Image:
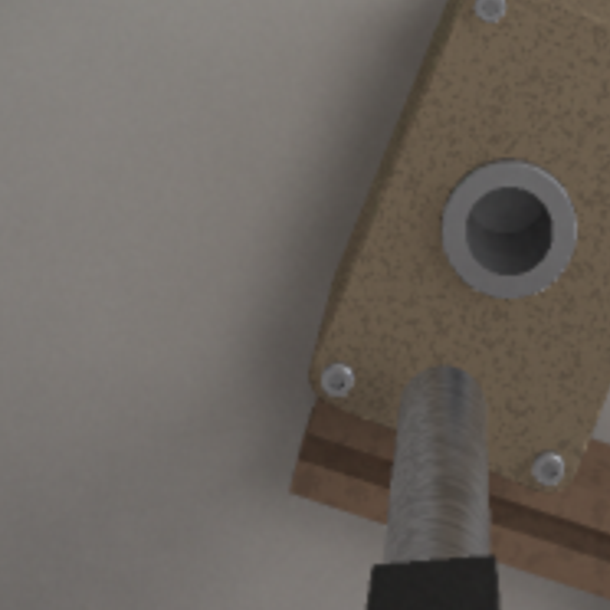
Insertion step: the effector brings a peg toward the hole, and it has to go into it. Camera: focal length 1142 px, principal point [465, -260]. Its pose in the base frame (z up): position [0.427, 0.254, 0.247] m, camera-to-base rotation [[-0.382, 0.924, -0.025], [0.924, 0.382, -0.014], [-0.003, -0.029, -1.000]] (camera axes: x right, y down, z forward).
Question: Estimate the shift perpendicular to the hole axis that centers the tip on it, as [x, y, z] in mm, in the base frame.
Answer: [-21.6, 3.4, 0.0]
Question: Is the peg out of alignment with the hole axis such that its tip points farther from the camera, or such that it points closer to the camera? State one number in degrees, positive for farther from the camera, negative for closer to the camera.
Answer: 0
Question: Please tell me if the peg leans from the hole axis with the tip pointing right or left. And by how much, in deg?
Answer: 0°
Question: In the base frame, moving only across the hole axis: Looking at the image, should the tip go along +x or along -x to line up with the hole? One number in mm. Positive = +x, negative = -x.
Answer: -21.6
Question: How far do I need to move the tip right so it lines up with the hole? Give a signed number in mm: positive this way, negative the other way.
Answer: 11.7
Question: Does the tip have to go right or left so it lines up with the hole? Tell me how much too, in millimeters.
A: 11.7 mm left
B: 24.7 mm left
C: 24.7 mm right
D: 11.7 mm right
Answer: D
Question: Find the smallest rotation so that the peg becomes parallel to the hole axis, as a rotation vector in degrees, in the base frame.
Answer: [0, 0, 0]
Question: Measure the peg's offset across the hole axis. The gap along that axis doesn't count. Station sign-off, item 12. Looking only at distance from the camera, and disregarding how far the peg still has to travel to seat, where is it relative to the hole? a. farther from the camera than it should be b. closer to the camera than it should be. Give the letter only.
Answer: a
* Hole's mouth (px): [509, 231]
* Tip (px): [442, 409]
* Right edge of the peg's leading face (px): [486, 409]
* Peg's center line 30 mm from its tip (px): [437, 535]
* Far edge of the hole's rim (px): [509, 276]
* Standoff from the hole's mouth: 23.6 mm
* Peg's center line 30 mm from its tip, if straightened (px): [437, 535]
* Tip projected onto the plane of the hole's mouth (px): [446, 336]
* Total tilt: 0°
